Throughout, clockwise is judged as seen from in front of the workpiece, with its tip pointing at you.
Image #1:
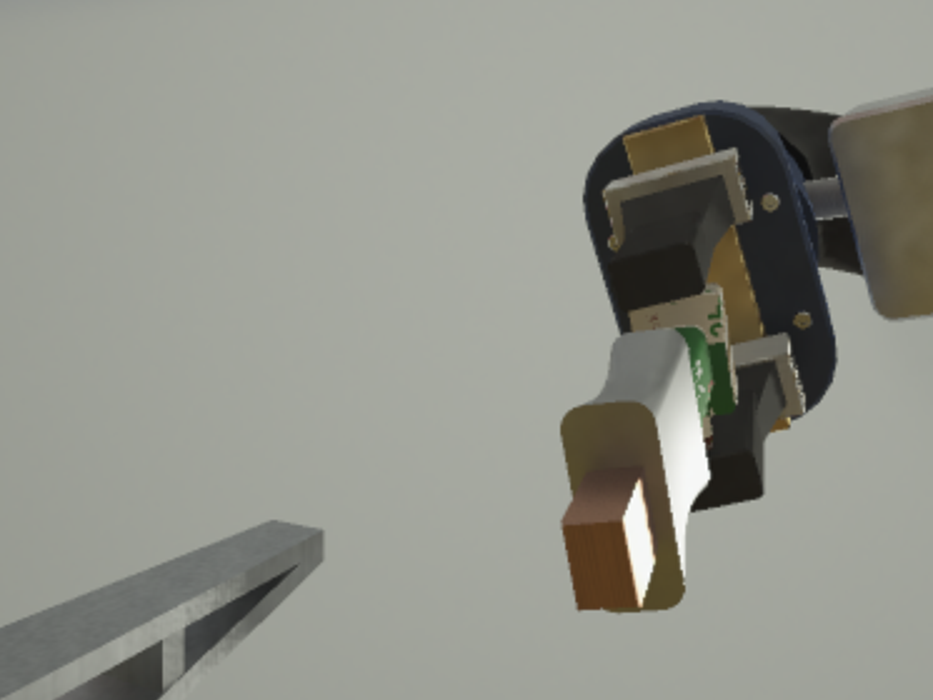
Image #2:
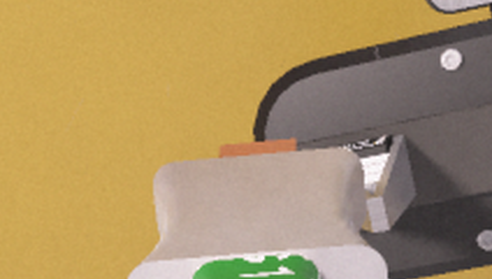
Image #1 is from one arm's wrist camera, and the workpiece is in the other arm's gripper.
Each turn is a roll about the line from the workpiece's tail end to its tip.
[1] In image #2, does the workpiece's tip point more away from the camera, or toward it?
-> away
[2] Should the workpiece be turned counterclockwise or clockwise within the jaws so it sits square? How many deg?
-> counterclockwise, 6°
